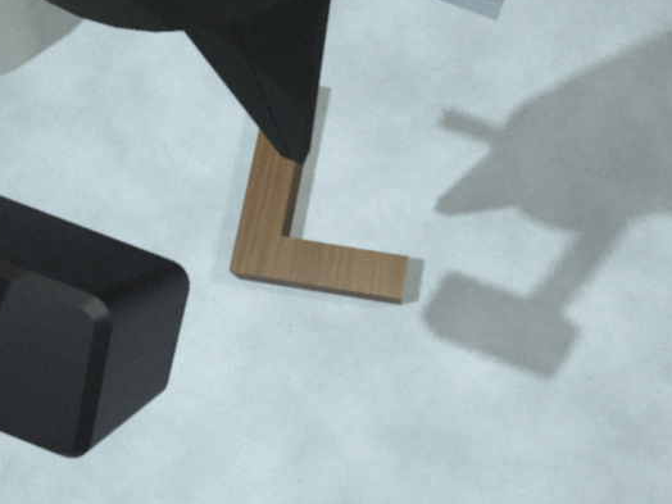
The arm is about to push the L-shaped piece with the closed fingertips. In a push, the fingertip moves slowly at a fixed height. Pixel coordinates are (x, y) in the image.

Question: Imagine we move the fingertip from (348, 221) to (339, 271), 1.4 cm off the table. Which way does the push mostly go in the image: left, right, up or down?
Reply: down

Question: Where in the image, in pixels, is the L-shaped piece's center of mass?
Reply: (300, 212)

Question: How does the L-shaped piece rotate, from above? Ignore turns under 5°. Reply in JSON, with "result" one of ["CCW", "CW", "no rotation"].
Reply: {"result": "CW"}
